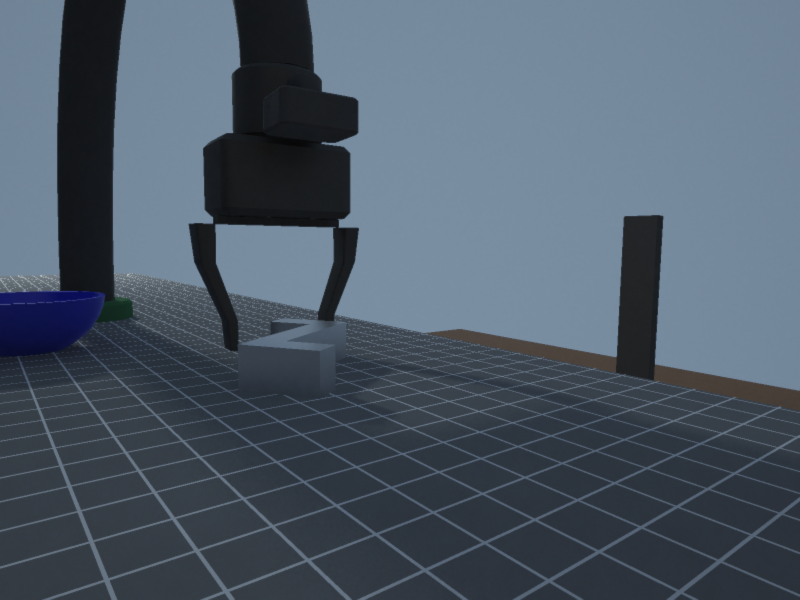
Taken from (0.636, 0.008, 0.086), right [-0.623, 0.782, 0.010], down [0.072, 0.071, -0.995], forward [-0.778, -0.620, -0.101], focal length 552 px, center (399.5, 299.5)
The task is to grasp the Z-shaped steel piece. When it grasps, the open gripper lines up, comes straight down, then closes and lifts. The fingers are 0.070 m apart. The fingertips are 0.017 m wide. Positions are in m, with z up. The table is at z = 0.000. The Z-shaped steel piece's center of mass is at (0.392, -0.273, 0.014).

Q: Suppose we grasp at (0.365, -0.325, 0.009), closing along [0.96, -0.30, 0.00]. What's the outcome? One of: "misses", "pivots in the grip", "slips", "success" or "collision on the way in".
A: pivots in the grip
